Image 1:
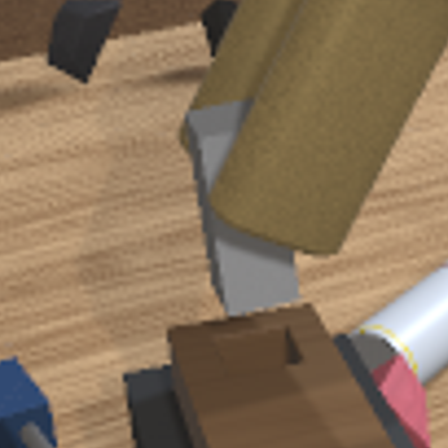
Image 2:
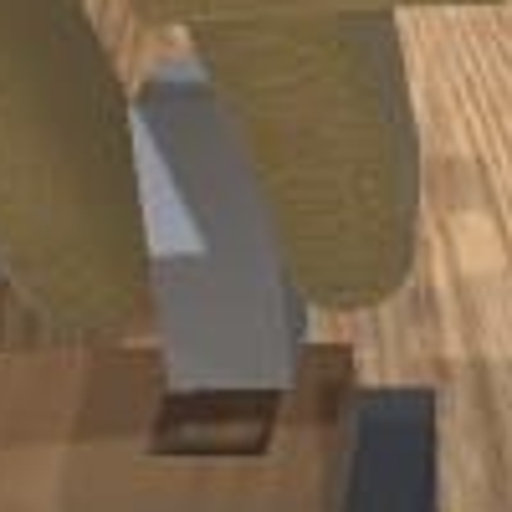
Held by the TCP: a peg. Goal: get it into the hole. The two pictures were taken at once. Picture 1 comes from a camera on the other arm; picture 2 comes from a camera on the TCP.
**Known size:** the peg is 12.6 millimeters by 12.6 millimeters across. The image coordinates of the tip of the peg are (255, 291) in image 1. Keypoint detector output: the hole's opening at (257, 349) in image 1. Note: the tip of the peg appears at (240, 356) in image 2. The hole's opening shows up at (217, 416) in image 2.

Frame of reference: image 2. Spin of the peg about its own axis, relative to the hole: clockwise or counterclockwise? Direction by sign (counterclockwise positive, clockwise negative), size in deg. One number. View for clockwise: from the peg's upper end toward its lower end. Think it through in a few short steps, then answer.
Across its lower end, its midline runs from (181, 358) to (300, 355)
Matched to the hole, that would run from (181, 357) to (300, 355)
So it's rolled about 1° counterclockwise
Answer: 1
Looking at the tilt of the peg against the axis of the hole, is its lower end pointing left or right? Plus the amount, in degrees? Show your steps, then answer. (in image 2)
Lower end at (240, 356)
20 mm back along its center line: (221, 187)
If it were straight, that would be at (219, 193)
The difference has a component of 3.3 px right
At about 10.51 px/mm, that's 3.3 / 10.51 = 0.3 mm
Its upper end leans asin(0.3 / 20) = 1° that way, so its lower end points left
Answer: Left, 1 degree
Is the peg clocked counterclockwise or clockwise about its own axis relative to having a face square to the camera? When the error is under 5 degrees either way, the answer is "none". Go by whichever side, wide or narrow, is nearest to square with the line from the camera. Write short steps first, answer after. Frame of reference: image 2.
Across its lower end, its midline runs from (181, 358) to (300, 355)
Square to the camera, that would run from (180, 365) to (301, 348)
So it's rolled about 13° clockwise
Answer: Clockwise
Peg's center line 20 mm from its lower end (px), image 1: (239, 185)
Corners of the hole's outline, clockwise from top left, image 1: (213, 338), (285, 325), (303, 361), (228, 374)
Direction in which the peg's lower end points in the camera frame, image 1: [0.04, 0.92, 0.40]
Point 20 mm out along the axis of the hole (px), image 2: (194, 264)
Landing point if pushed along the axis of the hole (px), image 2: (249, 422)
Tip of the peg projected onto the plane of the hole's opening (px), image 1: (259, 337)
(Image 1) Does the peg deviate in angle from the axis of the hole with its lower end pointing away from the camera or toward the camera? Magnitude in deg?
Away, 1 degree
